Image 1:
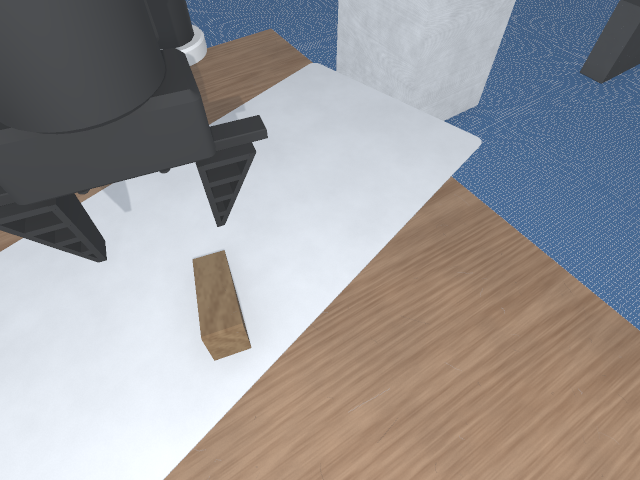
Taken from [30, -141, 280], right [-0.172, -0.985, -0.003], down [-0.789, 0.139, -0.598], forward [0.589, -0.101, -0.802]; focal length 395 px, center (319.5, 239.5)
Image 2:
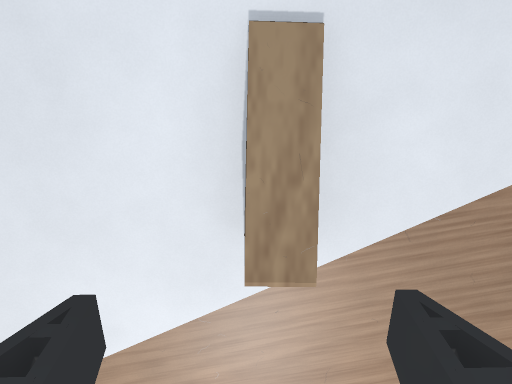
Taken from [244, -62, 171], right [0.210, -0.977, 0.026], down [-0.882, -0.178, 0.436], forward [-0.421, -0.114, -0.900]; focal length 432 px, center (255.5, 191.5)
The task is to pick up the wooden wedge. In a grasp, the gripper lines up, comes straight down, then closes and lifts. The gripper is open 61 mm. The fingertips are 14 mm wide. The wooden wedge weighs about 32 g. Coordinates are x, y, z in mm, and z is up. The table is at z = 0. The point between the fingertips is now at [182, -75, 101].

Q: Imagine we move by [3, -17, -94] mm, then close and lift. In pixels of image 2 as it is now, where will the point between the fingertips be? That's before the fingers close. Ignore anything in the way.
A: [287, 158]

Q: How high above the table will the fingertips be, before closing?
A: 6 mm

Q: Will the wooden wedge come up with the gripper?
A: Yes.
